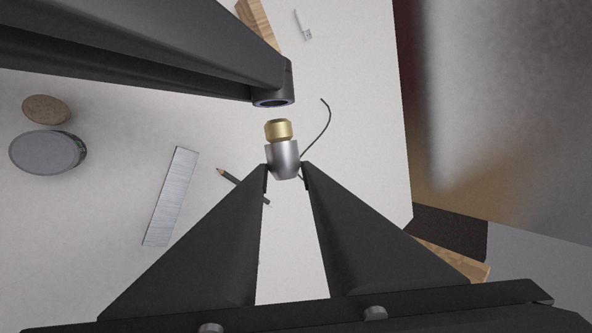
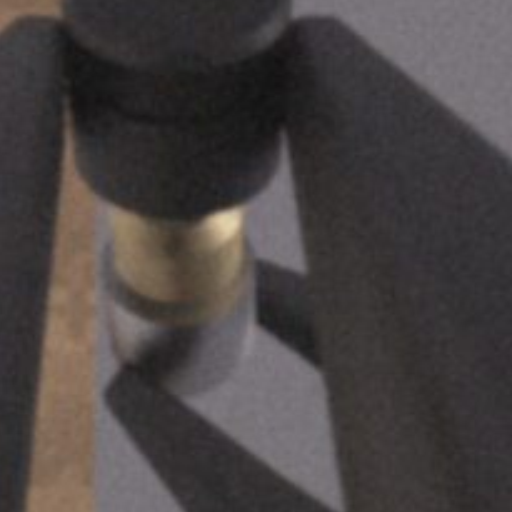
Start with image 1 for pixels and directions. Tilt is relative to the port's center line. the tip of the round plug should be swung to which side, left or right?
right
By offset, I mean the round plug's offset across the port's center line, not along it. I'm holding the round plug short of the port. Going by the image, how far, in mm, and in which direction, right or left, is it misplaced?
0.7 mm, right
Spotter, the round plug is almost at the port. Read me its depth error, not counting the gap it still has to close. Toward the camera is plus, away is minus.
-0.8 mm
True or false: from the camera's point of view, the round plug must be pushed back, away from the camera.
False
